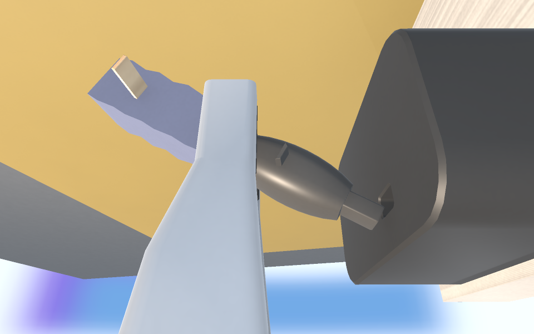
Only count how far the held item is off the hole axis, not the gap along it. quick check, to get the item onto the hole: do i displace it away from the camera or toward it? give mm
away from the camera, 1.3 mm
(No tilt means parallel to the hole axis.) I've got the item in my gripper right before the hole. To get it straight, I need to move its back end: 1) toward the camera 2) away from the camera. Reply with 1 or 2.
1
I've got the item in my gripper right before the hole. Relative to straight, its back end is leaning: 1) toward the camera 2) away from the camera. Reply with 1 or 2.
2
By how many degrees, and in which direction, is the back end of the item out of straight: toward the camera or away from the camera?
15.0°, away from the camera
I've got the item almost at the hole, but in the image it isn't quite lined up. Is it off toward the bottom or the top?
bottom
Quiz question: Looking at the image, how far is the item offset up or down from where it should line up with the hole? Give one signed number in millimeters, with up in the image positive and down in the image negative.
-3.4 mm
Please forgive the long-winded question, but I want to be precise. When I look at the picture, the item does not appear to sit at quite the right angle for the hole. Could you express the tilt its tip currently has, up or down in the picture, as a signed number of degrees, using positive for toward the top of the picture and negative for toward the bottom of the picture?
-27.0°
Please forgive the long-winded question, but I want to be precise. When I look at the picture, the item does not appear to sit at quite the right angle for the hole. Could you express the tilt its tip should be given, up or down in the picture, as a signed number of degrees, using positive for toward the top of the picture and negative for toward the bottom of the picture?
+27.0°
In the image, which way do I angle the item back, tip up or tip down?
Tip up
